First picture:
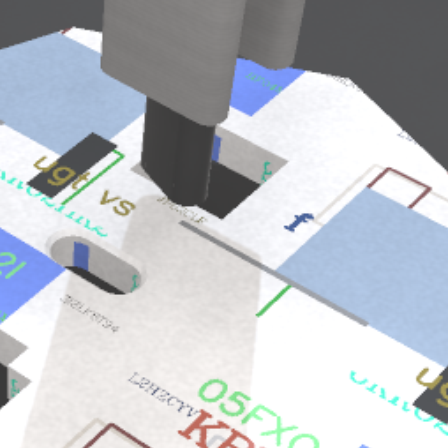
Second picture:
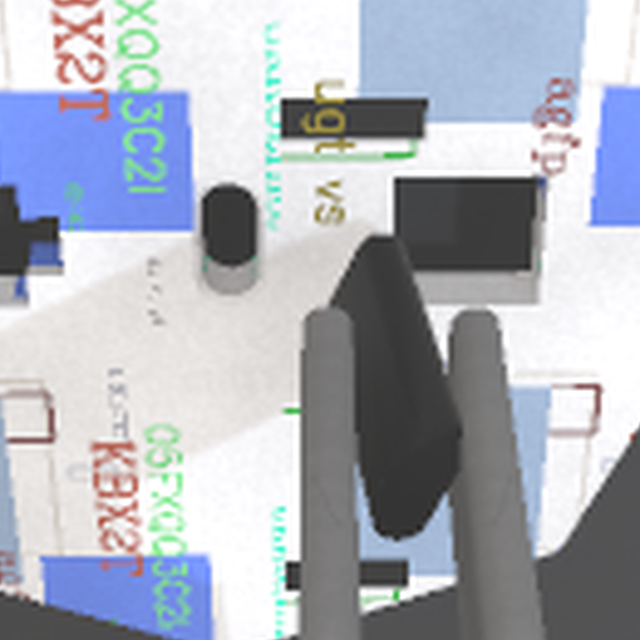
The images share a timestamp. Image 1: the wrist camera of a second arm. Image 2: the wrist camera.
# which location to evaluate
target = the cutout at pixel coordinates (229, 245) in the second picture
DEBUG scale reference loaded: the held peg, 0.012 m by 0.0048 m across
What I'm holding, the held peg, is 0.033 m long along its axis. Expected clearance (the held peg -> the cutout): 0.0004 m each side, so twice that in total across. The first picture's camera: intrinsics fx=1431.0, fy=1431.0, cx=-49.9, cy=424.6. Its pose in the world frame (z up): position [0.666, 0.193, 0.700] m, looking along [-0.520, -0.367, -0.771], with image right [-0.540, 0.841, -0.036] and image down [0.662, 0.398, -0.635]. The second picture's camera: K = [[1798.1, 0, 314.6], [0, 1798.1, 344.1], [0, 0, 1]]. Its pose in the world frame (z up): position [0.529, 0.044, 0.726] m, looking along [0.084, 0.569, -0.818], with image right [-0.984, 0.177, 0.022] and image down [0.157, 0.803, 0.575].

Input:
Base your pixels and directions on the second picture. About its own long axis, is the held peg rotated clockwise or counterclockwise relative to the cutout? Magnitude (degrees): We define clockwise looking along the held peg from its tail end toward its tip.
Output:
clockwise, 25.8 deg
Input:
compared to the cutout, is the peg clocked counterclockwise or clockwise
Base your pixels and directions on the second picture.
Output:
clockwise
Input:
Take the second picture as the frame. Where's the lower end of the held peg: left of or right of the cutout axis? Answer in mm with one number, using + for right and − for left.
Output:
+13
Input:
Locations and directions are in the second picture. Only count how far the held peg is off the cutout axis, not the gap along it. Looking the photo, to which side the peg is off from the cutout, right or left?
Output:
Right
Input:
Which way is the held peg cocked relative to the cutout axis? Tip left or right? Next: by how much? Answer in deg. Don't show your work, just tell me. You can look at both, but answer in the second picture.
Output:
left, 5.6 deg
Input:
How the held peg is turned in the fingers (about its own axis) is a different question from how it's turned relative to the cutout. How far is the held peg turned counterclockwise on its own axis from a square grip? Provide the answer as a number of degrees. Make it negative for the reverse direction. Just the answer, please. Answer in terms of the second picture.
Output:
-25.5
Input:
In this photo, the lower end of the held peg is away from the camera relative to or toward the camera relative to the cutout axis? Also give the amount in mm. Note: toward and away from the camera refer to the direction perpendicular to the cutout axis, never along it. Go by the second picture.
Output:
away, 2 mm
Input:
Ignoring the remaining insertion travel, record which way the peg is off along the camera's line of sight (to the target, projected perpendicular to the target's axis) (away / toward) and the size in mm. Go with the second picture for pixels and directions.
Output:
Away, 2 mm
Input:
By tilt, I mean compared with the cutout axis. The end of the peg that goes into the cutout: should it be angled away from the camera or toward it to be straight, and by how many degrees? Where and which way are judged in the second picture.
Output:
Toward the camera, 3.6°
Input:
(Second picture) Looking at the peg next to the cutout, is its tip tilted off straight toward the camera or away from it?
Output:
Its tip is tilted off away from the camera.
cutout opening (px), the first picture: [95, 260]
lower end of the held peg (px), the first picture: [173, 179]
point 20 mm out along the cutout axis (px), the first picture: [103, 132]
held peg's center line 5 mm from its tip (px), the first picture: [176, 145]
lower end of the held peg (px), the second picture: [364, 285]
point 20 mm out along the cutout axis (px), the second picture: [225, 364]
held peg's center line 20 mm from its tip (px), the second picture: [396, 398]
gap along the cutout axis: 5 mm
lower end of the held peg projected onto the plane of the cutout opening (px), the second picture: [361, 256]
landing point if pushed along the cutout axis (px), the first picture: [169, 211]
